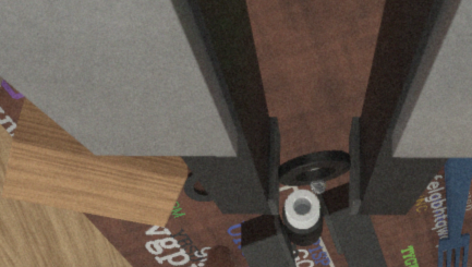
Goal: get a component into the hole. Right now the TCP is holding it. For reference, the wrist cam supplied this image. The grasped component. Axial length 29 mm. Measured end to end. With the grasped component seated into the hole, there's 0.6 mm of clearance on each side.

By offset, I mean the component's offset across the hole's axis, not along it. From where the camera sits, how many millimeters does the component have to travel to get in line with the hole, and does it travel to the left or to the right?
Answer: 5.5 mm, to the left
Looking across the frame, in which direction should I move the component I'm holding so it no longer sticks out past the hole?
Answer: To the left.
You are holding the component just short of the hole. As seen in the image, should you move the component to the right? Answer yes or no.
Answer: No
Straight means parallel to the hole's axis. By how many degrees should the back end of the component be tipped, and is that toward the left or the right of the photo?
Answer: 4°, toward the right.
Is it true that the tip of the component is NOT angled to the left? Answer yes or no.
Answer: yes
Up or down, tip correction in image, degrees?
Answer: Down 3°
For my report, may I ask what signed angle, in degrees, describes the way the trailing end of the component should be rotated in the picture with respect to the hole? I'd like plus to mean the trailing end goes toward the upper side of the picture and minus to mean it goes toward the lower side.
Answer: +3°
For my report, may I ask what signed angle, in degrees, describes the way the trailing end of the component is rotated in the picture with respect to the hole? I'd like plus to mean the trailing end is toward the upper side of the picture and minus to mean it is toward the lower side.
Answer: -3°
